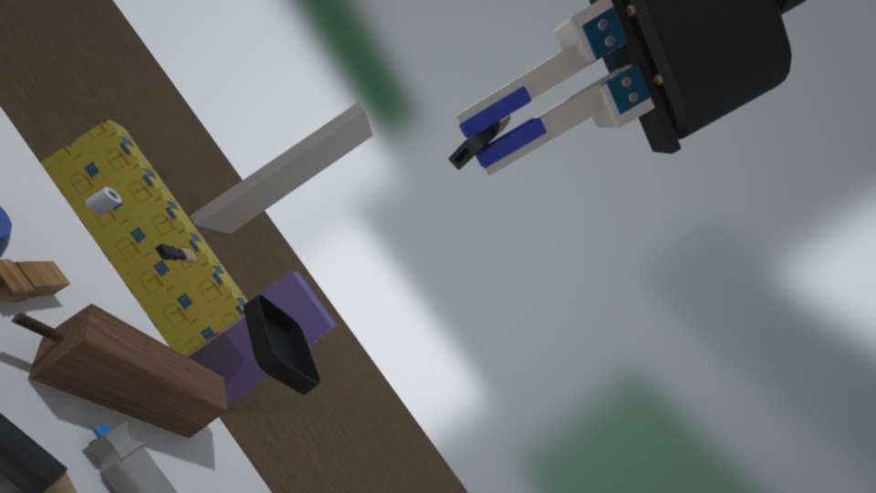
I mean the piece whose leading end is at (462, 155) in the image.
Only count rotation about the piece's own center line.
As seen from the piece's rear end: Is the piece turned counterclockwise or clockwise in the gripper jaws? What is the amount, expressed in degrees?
16.0° clockwise
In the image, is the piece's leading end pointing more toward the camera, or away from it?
toward
